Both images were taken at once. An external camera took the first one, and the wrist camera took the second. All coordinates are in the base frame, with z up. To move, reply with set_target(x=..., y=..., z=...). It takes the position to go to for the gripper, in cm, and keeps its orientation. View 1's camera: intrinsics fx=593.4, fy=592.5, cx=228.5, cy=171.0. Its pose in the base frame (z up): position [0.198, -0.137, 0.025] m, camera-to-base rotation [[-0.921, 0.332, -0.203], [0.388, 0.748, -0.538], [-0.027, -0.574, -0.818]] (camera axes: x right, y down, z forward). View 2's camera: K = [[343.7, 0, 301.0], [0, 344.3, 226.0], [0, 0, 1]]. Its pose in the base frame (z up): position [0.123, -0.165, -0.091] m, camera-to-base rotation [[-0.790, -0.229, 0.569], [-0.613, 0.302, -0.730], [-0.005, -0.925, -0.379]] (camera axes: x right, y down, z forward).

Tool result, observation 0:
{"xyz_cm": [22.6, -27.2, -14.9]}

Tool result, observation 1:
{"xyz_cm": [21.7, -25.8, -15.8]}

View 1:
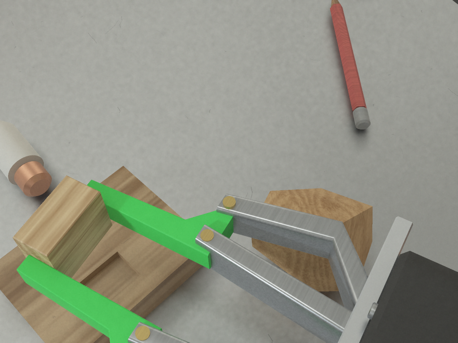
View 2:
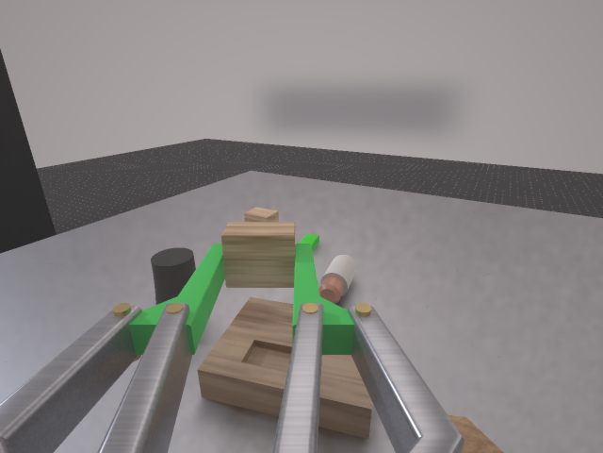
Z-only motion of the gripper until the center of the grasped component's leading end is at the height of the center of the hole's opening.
set_target(x=21.7, y=-25.8, z=-20.1)

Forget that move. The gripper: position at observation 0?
[22.6, -27.2, -14.9]

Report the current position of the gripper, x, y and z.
[21.7, -25.8, -15.8]

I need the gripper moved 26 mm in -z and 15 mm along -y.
set_target(x=21.7, y=-27.3, z=-18.4)
